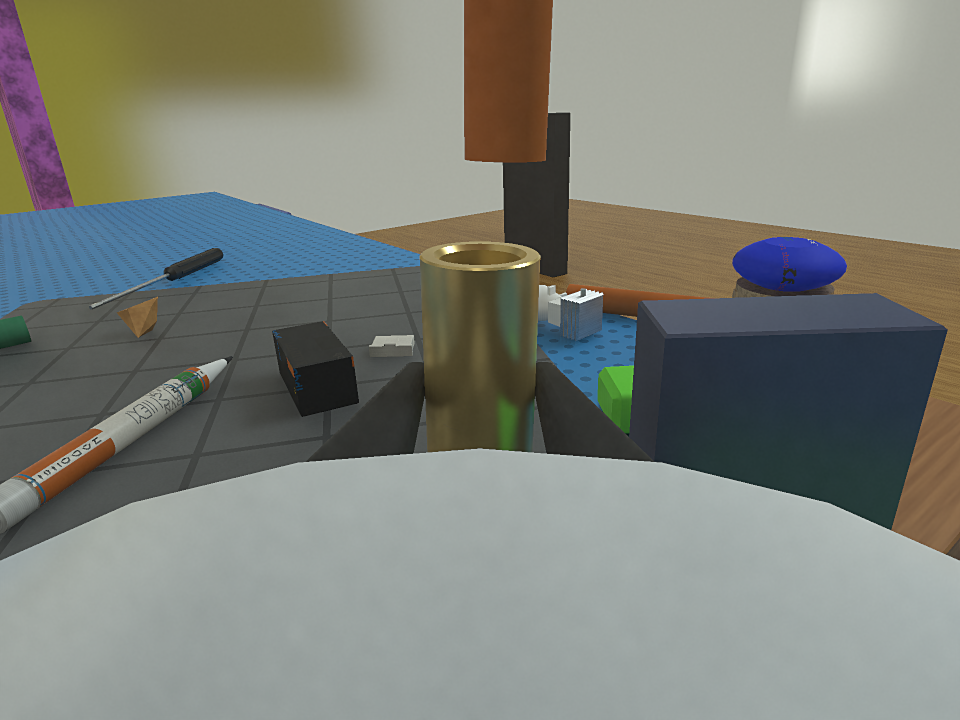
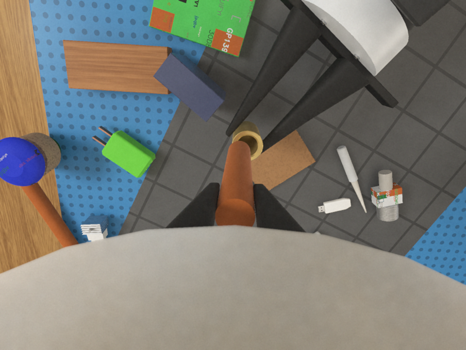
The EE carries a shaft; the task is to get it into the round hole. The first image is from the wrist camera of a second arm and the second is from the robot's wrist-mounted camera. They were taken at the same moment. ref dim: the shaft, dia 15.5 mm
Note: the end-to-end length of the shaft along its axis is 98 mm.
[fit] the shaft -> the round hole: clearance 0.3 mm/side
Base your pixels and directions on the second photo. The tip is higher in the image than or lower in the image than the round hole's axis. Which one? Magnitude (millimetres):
0.2 mm higher

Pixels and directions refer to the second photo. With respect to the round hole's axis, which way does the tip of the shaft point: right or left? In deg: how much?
1 degree right

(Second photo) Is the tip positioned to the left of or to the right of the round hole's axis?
Left
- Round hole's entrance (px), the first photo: (479, 253)
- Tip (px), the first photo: (504, 159)
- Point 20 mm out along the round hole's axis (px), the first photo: (479, 145)
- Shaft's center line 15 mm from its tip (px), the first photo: (506, 72)
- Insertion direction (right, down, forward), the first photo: [0.00, 0.92, 0.39]
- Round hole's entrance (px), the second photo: (247, 146)
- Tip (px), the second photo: (239, 151)
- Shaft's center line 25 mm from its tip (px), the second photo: (238, 162)
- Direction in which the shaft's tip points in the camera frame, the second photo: [0.04, -0.33, 0.94]
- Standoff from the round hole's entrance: 17.2 mm
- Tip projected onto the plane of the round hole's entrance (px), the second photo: (239, 145)
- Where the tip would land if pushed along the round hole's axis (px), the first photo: (503, 249)

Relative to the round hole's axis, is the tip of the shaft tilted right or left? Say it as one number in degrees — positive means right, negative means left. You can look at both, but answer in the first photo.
0
